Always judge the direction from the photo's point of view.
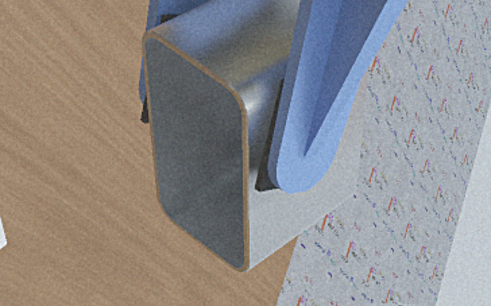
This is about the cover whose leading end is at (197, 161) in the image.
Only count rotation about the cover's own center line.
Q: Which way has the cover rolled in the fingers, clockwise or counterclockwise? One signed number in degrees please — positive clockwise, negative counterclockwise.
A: 8
